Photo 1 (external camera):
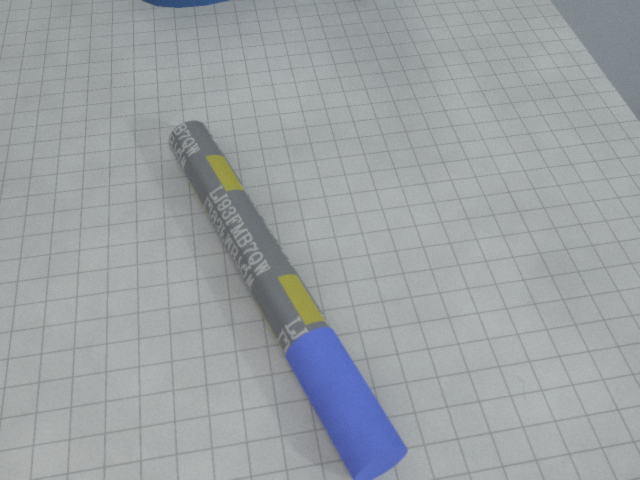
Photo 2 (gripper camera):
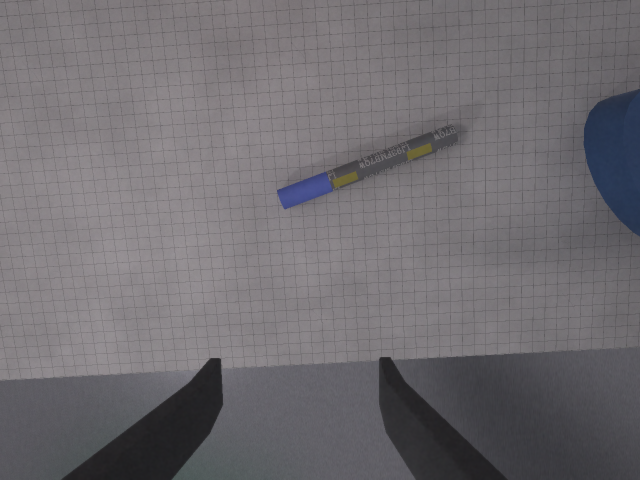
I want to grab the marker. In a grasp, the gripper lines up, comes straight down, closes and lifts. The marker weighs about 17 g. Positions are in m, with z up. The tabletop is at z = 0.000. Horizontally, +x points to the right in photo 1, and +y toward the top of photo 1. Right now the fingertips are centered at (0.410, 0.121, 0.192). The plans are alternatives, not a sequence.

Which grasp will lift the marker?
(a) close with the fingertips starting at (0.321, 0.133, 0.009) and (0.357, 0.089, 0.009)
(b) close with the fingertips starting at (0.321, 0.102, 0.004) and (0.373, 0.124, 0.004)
(b)

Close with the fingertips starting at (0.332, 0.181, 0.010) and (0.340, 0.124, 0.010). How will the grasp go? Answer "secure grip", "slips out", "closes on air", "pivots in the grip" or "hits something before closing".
hits something before closing

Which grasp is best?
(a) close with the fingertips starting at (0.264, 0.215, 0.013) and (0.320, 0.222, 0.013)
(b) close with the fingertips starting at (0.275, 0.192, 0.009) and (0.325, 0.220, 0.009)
(b)

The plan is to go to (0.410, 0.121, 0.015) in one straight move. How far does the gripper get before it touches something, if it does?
All the way

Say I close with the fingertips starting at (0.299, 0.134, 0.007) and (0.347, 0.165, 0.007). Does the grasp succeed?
Yes

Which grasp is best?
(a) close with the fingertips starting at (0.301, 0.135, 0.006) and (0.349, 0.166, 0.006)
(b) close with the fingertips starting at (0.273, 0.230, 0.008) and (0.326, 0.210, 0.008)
(a)

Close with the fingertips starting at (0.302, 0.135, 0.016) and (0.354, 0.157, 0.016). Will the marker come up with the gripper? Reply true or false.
false

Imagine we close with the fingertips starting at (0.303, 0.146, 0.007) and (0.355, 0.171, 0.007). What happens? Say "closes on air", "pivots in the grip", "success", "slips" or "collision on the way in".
success

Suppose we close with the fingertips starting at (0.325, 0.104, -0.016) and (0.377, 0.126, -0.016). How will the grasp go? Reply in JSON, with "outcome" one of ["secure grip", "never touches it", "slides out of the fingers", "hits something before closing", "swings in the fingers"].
{"outcome": "hits something before closing"}

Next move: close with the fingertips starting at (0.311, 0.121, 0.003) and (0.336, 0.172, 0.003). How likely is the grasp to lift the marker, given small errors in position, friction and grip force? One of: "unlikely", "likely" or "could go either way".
likely
